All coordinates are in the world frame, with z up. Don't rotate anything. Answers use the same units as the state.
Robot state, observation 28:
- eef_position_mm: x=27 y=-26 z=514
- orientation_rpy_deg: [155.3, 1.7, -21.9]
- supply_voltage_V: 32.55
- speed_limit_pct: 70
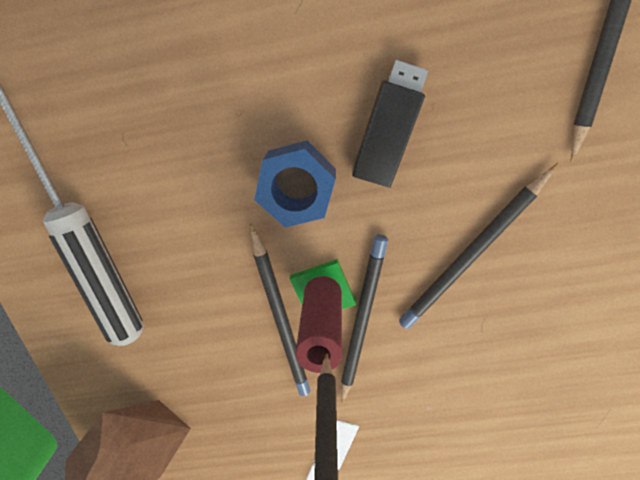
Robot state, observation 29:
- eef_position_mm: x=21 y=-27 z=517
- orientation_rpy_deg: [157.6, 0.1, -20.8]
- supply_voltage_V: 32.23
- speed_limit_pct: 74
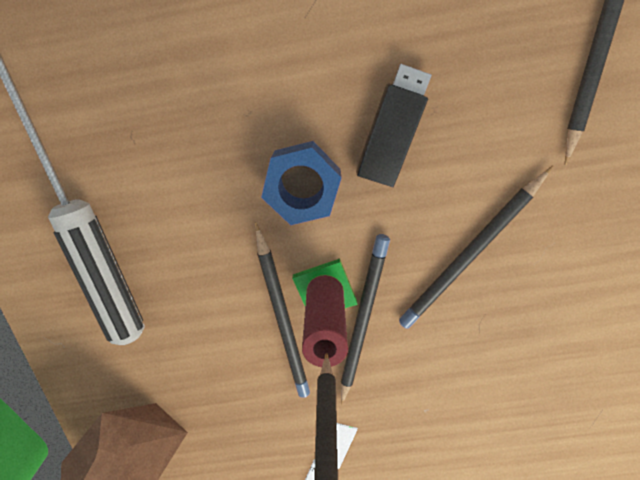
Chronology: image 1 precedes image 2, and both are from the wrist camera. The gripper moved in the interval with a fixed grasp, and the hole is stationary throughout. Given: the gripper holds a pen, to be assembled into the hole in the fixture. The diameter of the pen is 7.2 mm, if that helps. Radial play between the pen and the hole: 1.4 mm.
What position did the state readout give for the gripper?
x=21 y=-27 z=517
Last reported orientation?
[157.6, 0.1, -20.8]
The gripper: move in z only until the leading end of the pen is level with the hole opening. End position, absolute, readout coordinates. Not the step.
x=21 y=-27 z=514
